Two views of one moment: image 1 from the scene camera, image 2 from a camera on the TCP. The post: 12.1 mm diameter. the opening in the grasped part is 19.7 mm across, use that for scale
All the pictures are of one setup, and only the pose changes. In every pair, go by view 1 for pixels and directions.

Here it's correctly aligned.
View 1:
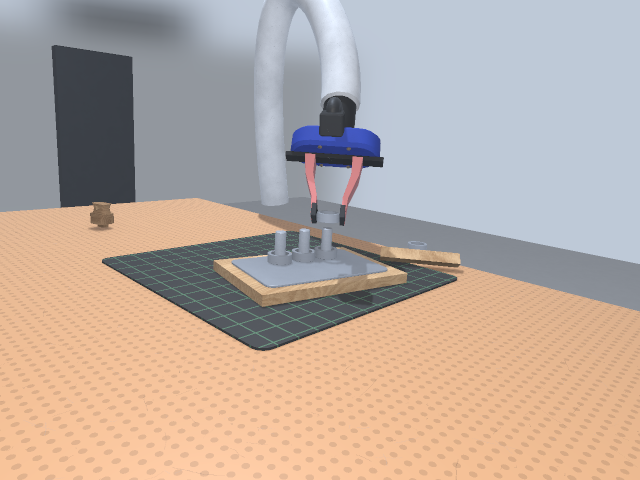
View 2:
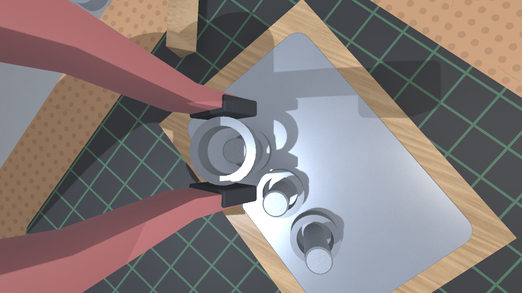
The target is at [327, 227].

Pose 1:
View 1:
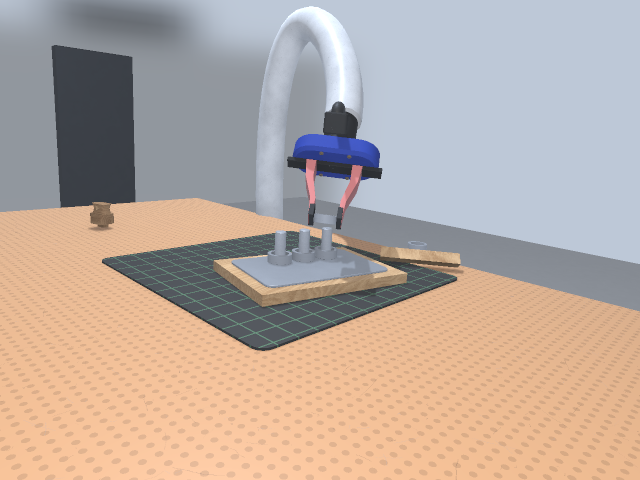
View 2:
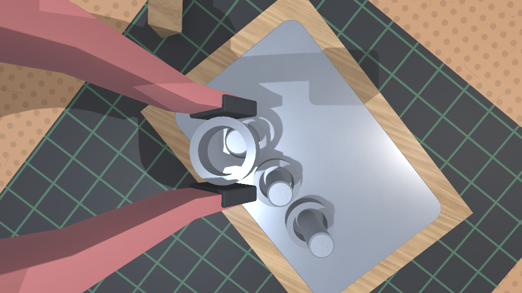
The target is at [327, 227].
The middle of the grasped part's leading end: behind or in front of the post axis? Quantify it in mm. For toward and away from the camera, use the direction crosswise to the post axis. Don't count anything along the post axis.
behind, 3.6 mm

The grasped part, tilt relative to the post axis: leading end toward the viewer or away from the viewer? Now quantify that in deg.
toward, 9 degrees

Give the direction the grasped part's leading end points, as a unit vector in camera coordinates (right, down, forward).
[-0.13, 0.99, 0.06]

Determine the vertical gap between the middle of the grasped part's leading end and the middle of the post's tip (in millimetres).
4.7 mm

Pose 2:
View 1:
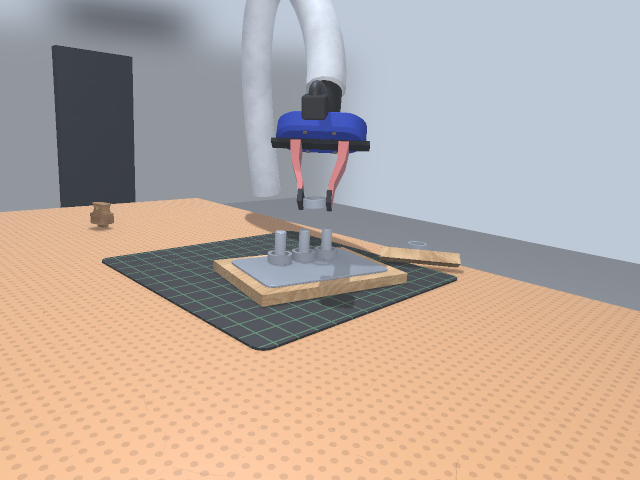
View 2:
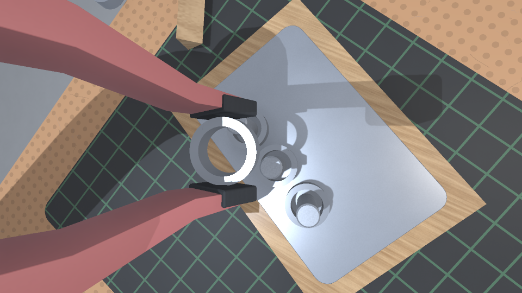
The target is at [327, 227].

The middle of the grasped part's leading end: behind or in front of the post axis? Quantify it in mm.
in front, 3.0 mm

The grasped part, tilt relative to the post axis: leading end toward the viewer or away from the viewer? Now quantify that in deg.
away, 1 degree

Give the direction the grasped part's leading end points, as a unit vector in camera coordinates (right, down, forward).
[0.03, 0.97, 0.23]

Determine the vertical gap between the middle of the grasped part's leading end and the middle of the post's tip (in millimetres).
24.3 mm

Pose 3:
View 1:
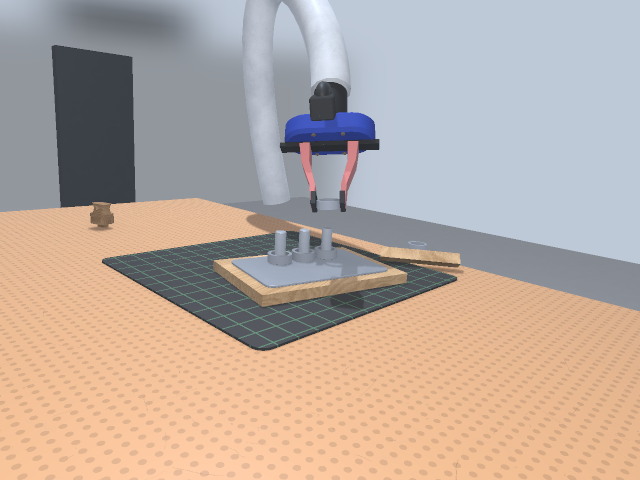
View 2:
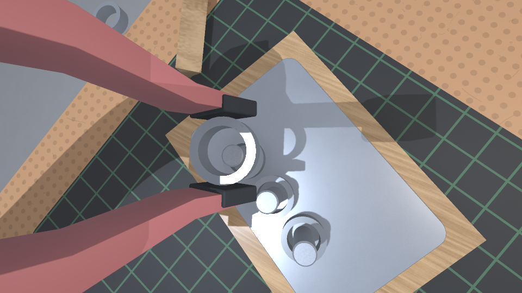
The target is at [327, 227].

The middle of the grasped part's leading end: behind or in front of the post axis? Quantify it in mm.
in front, 5.7 mm

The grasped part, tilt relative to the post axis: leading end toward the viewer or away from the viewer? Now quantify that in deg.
0 degrees

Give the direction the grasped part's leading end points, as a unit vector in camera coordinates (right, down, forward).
[0.03, 0.98, 0.20]

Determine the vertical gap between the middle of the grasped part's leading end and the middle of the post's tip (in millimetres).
23.9 mm

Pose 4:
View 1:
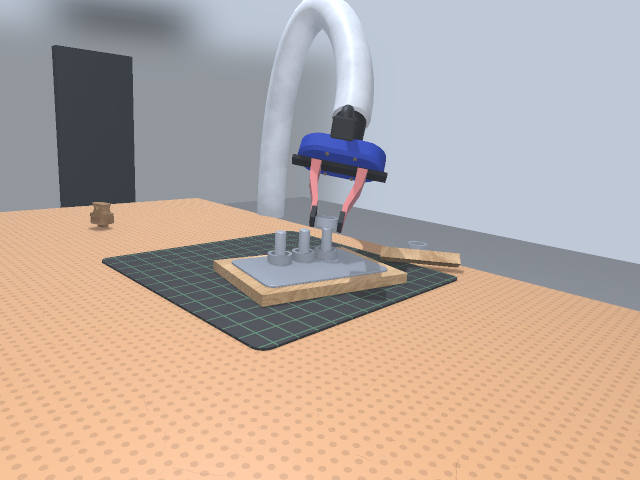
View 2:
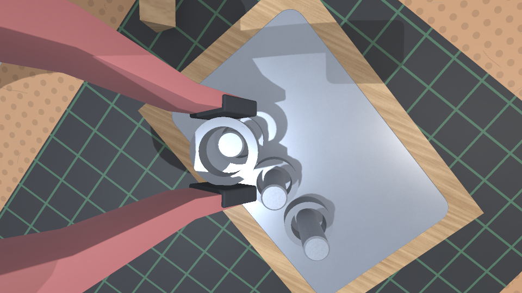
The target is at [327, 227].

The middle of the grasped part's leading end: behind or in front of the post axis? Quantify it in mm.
behind, 0.3 mm

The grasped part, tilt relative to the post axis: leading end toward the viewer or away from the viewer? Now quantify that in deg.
toward, 1 degree

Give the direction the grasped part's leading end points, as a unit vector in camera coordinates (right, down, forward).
[-0.12, 0.97, 0.19]

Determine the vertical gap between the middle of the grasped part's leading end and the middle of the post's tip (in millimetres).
2.6 mm

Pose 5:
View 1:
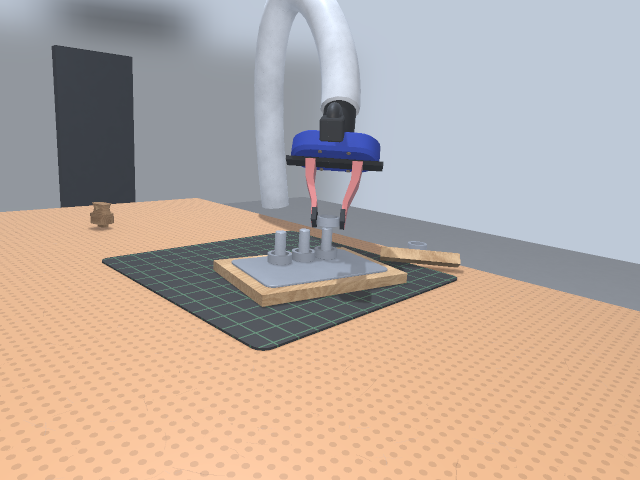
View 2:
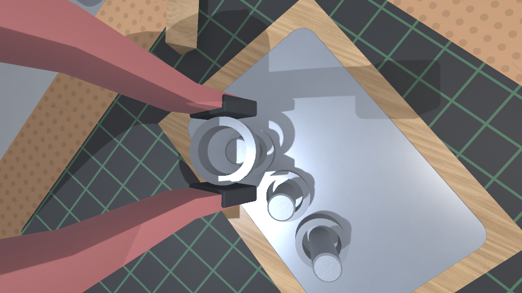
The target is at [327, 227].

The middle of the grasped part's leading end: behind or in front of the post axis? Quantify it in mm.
behind, 2.9 mm

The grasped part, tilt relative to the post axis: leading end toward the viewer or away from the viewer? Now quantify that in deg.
0 degrees

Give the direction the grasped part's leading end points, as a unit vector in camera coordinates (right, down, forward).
[-0.06, 0.97, 0.22]

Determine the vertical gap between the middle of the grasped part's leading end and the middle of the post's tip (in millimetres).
2.9 mm
